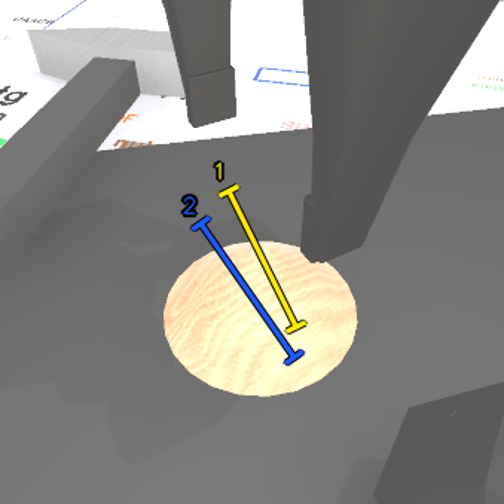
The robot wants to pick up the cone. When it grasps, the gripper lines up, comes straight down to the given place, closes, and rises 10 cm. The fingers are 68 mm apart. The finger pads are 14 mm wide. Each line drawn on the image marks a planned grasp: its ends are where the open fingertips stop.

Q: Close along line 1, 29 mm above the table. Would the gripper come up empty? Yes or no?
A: Yes
